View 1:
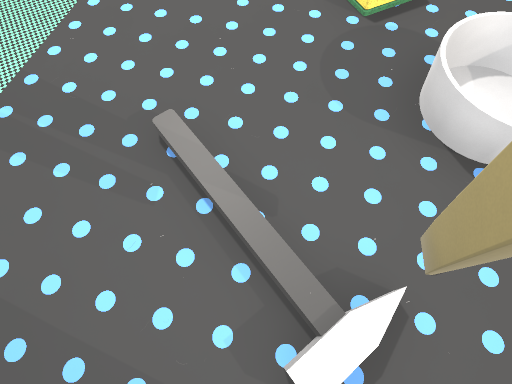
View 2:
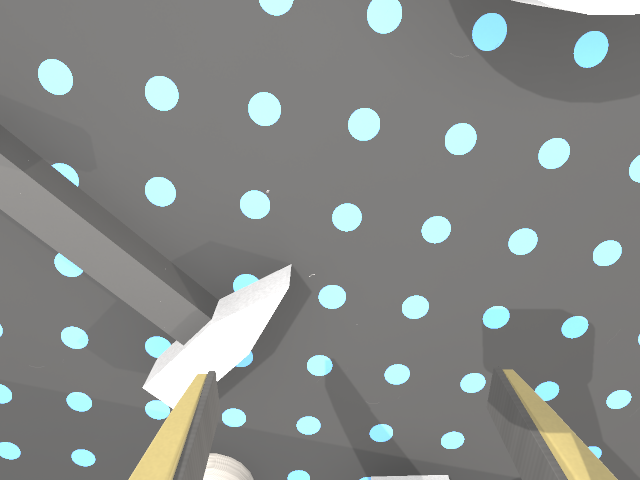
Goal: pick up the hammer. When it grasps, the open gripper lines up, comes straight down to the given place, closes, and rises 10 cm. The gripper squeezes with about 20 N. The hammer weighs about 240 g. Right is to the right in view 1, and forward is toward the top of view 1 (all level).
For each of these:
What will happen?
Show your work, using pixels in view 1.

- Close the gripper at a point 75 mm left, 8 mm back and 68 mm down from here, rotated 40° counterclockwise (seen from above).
Open fingertips: (255, 345) and (355, 270)
Their height above the table: 11 mm
Way in: clear.
The fingers overlap it by 5 mm from their tips.
Width at the pads: 19 mm
Once gripped, the pads press on it head-on.
Weight: about 240 g
Center of mass: (324, 322), 12 mm horizontally from the middle of where it's gripped
The pads can hold that.
Answer: It's held firmly, and lifts cleanly.
